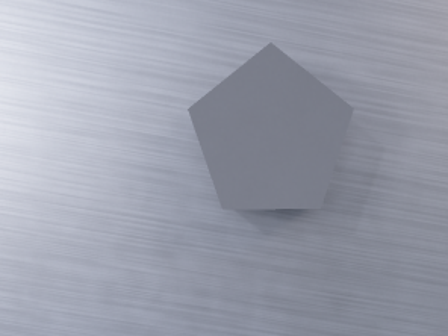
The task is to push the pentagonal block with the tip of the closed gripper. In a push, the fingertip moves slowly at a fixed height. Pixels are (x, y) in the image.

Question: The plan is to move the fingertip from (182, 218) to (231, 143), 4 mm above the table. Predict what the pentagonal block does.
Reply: It slides, and turns clockwise by about 20° (seen from above).
